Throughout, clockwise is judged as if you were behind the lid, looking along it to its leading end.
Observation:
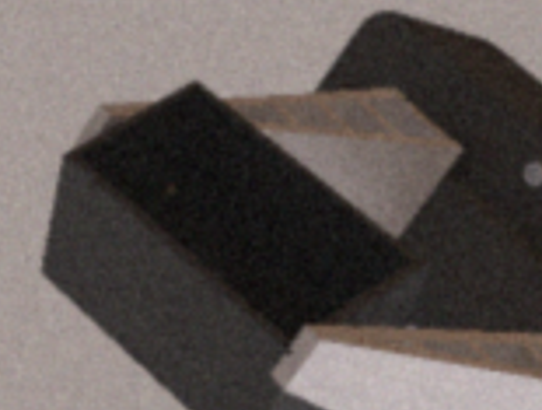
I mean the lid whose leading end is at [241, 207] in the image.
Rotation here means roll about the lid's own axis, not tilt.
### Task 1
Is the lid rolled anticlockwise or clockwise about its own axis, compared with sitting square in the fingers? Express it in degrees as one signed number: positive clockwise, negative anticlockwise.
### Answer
13

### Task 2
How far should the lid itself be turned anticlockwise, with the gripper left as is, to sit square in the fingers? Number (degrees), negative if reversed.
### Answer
13
